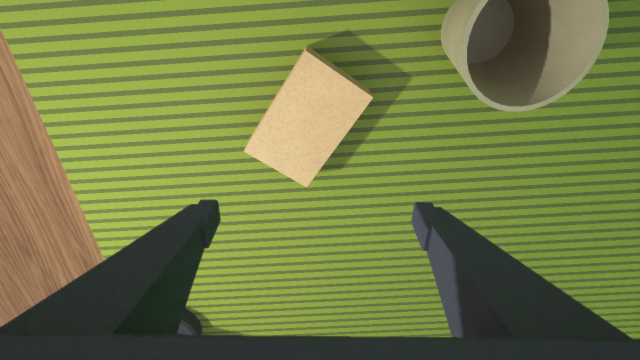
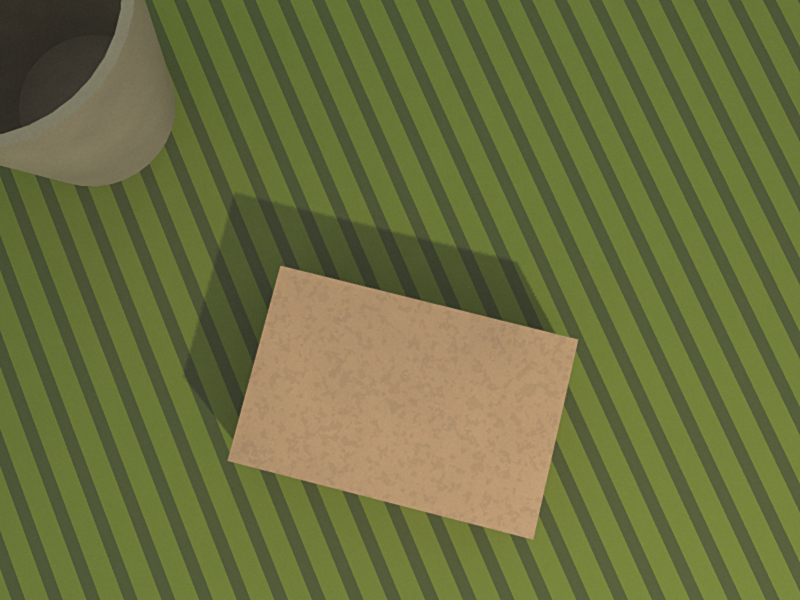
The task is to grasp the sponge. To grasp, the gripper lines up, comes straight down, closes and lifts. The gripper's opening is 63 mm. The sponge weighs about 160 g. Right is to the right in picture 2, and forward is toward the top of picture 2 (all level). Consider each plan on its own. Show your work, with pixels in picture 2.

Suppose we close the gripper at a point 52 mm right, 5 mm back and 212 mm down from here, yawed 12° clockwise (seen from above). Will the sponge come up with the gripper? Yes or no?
Open fingertips: [425, 333] and [448, 514]
Their height above the table: 11 mm
Way in: a finger hits the sponge at [437, 325].
Answer: No

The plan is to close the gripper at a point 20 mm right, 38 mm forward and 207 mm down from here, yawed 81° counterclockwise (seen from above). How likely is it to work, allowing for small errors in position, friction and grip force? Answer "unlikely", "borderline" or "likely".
Open fingertips: [258, 315] and [436, 285]
Their height above the table: 16 mm
Way in: clear.
The fingers overlap it by 12 mm from their tips.
They meet a corner or a slope.
That's too steep for friction to hold.
Answer: unlikely
